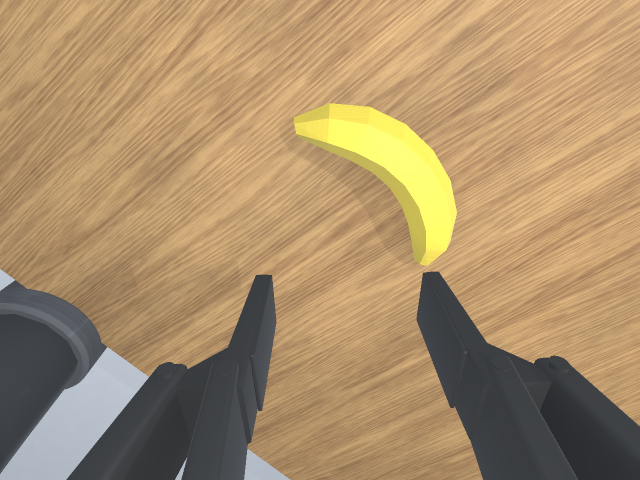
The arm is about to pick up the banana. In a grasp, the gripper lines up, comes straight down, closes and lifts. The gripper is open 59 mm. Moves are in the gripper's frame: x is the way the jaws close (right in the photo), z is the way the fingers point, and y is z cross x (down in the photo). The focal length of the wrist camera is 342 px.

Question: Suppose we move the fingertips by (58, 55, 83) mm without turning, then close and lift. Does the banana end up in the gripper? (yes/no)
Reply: no

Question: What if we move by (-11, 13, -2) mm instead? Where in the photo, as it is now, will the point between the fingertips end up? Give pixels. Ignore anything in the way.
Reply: (319, 326)

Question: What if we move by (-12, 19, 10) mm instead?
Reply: (319, 318)

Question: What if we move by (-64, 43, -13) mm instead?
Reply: (198, 400)

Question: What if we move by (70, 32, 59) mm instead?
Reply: (454, 279)
